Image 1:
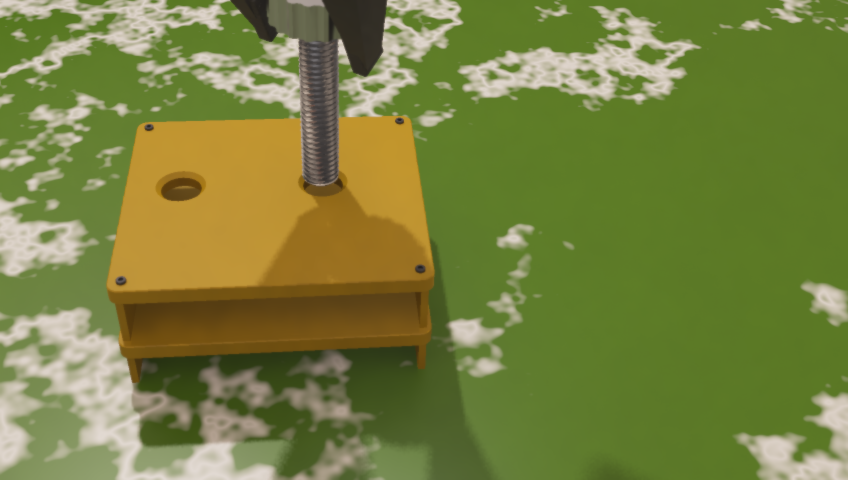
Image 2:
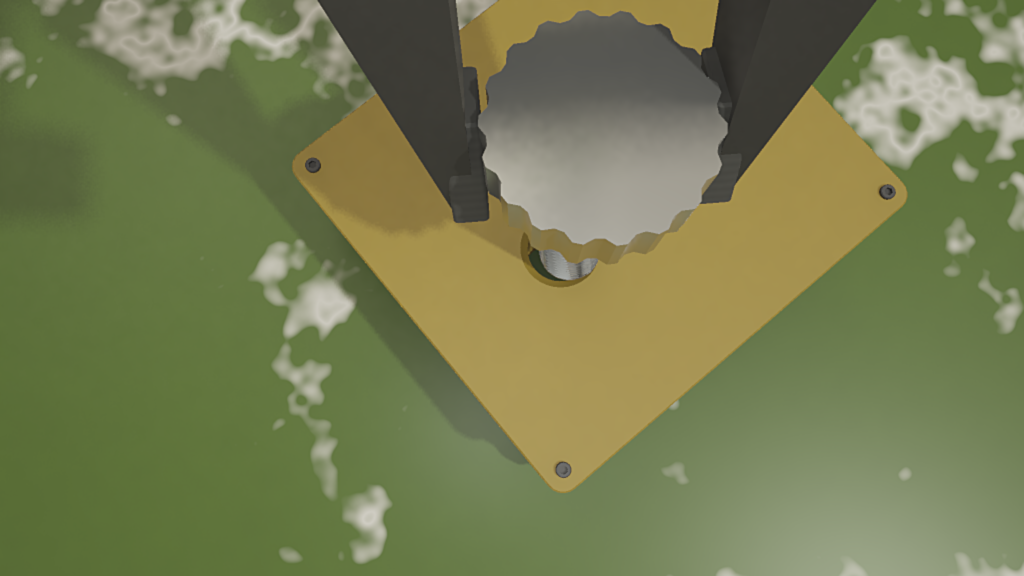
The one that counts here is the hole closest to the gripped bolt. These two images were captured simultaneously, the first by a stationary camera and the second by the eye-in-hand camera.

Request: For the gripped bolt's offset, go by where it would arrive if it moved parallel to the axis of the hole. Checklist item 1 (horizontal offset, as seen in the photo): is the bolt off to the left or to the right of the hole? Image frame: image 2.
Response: Right

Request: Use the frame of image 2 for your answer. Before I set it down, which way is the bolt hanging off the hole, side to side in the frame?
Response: Right

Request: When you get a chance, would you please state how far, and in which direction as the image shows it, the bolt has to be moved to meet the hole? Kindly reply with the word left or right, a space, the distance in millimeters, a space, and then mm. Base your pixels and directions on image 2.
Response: left 2 mm

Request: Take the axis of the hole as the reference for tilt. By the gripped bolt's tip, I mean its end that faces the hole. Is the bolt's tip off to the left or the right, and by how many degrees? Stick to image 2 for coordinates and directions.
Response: The right, 2°

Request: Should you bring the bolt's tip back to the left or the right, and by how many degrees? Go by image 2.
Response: The left, 2°

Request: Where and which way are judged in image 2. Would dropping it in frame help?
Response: No

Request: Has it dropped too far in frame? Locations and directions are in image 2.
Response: Yes

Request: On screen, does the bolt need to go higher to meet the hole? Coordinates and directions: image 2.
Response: Yes
